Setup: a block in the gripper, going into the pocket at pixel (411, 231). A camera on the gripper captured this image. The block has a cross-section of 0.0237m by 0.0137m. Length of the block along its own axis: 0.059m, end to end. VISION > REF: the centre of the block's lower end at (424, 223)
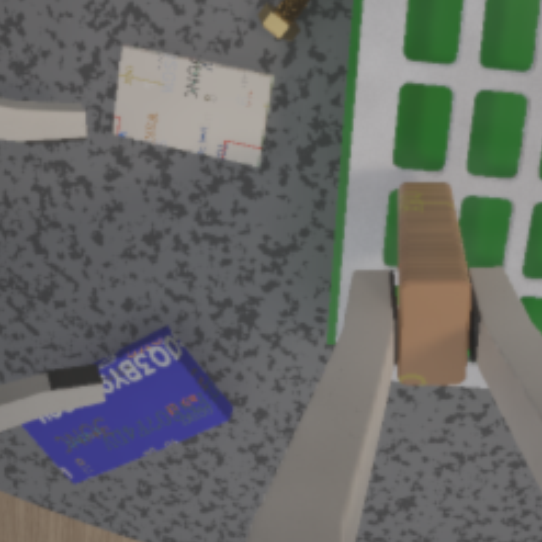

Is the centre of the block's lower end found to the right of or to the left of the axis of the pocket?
Right

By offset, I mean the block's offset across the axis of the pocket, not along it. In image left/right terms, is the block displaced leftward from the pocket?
No

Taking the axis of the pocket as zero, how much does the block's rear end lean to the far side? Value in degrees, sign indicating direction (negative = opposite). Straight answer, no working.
-1

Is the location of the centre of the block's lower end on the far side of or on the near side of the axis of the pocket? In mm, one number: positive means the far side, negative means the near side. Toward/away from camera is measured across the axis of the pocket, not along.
-9.1

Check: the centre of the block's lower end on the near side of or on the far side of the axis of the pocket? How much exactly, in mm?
Near side, 9.1 mm

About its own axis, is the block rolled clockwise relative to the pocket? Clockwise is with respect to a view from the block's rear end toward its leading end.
No

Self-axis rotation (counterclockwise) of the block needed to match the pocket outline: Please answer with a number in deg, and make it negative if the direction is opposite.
-5

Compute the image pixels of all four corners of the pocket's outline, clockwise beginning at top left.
(389, 188), (442, 193), (432, 272), (381, 268)

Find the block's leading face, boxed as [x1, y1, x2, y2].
[401, 183, 448, 261]

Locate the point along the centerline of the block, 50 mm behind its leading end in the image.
(431, 314)

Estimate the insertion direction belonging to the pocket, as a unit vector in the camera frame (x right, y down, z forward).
[0.05, -0.24, 0.97]

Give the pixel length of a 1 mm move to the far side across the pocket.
3.2

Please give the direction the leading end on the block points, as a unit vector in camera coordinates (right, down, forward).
[0.04, -0.22, 0.97]

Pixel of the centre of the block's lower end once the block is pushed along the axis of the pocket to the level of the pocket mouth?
(423, 202)

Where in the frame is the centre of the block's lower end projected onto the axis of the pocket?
(411, 254)
